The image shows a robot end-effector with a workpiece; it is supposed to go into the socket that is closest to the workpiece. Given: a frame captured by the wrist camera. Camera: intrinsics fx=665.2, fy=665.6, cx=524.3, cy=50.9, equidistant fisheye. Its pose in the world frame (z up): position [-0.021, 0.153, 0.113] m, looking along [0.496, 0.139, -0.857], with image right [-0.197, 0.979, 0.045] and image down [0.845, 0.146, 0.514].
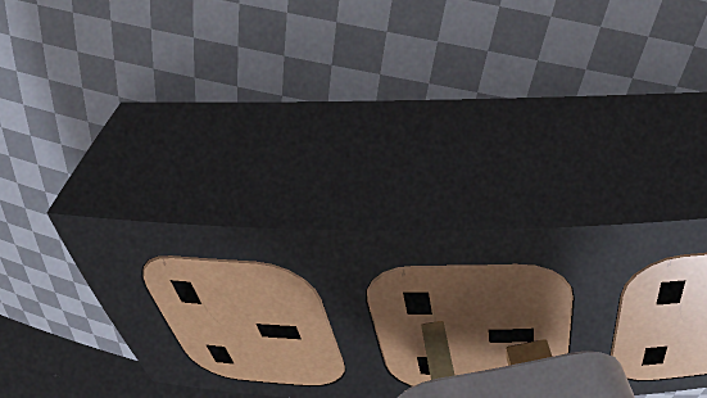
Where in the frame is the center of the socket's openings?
[472, 336]
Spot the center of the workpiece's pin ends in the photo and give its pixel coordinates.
[487, 354]
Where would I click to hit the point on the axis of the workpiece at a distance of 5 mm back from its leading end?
[493, 375]
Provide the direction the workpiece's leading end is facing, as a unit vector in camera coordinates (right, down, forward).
[-0.24, -0.50, 0.83]
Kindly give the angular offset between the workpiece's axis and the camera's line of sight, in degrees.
57°
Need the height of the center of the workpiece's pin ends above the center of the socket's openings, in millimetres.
3.4 mm
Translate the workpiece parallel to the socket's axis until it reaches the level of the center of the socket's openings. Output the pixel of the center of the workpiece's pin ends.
[487, 340]
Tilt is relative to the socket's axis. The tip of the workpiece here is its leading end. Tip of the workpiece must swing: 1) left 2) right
2
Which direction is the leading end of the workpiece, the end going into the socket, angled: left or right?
left
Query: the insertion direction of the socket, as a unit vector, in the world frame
[0.00, 0.00, -1.00]
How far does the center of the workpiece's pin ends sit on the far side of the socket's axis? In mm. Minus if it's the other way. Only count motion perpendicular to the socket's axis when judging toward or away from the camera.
1.1
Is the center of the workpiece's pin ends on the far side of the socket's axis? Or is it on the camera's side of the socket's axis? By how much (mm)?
Far side, 1.1 mm
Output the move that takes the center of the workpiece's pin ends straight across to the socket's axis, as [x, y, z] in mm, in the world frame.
[-0.7, -3.1, 0.0]
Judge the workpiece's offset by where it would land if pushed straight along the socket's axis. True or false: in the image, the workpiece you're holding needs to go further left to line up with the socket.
True
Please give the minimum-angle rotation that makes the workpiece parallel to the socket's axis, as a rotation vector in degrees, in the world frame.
[11, 2, 0]
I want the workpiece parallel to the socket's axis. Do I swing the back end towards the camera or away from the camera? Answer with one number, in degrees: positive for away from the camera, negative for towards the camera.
1
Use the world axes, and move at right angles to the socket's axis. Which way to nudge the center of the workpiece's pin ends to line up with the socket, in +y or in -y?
-y
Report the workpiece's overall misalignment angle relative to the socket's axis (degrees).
11°
